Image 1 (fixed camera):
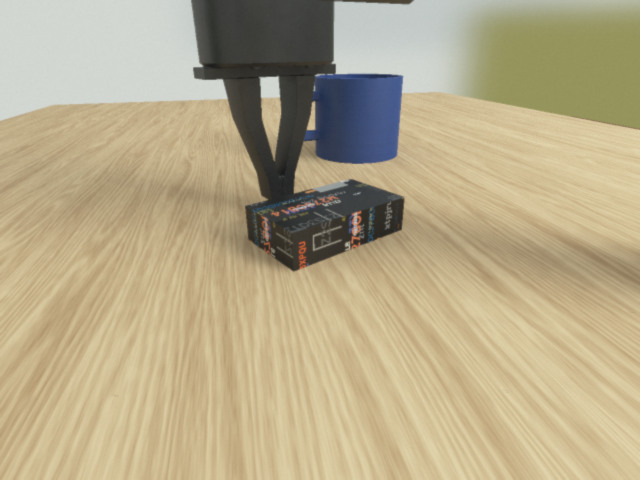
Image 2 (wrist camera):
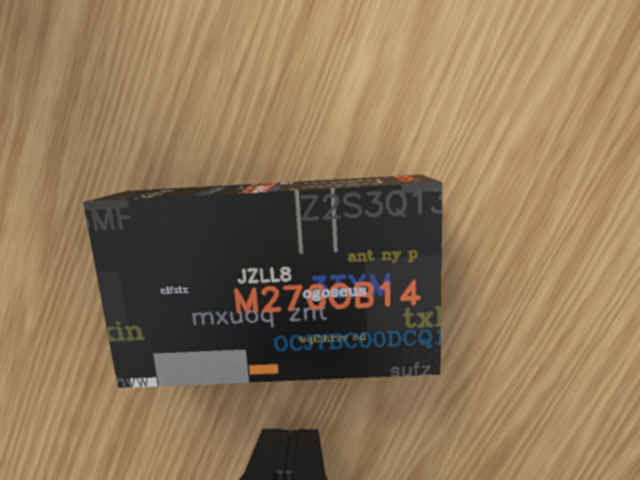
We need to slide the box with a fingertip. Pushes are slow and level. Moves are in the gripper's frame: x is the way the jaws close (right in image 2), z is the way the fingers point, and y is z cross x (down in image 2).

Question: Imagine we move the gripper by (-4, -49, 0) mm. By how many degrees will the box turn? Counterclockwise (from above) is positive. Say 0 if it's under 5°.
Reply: 0
